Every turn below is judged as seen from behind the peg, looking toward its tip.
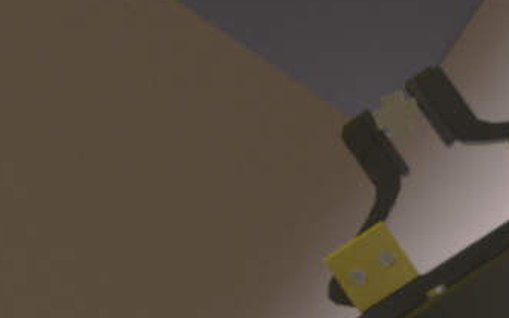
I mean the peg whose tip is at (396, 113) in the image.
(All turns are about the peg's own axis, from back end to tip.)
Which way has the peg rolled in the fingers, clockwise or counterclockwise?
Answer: counterclockwise

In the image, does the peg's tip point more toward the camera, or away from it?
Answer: toward
